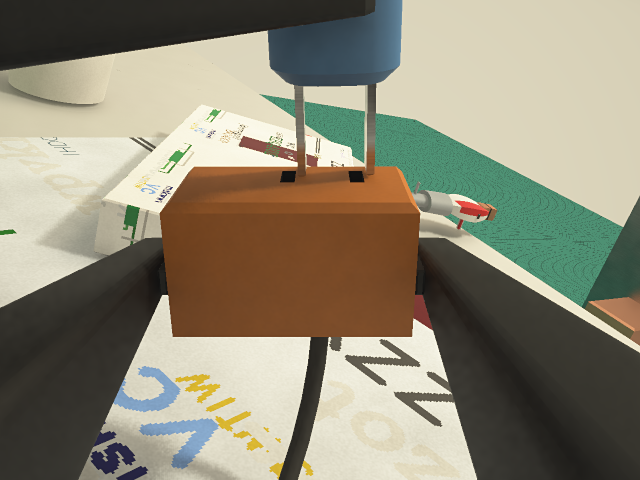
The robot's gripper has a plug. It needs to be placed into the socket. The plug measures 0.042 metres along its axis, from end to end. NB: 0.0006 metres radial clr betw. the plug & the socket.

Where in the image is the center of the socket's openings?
(322, 176)
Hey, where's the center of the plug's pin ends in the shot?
(335, 170)
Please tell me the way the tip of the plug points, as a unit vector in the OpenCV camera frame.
[0.02, 0.89, 0.45]
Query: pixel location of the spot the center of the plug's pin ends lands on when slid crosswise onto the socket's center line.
(322, 173)
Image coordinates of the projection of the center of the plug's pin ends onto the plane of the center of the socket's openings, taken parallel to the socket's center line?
(335, 173)
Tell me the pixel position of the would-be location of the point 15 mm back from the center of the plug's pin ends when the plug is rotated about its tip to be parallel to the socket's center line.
(336, 90)
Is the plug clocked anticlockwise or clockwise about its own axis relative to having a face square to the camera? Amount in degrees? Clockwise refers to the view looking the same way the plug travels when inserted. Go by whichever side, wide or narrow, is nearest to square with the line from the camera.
1° anticlockwise
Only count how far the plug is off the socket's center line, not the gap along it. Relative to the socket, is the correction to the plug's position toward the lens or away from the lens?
Toward the lens
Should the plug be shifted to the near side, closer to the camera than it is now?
Yes
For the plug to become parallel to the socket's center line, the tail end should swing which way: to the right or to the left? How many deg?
1° right
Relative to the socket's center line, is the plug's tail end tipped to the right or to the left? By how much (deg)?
1° left
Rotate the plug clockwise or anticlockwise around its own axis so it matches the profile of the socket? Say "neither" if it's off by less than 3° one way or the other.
neither
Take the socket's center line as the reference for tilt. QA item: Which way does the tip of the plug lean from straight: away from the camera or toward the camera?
The tip leans 5° away from the camera.
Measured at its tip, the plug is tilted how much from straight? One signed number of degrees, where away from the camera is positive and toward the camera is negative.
+5°
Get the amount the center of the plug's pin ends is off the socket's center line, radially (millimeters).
3
